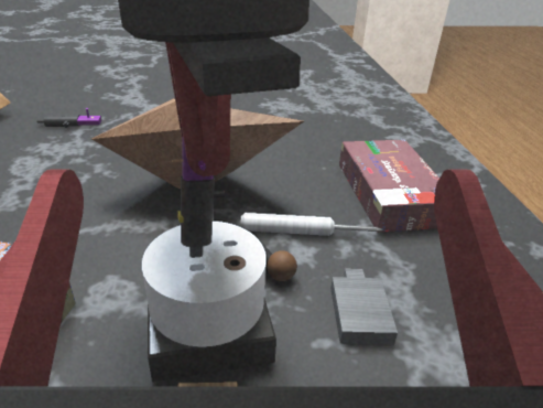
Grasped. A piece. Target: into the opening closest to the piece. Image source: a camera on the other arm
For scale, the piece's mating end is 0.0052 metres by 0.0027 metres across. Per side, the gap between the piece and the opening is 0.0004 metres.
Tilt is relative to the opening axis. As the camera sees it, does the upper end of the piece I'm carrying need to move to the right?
No
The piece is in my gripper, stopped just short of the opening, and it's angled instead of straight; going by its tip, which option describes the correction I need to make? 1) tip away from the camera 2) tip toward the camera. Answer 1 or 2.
1
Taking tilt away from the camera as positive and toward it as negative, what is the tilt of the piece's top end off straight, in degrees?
+5°
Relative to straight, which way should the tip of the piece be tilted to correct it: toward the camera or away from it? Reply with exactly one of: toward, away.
away
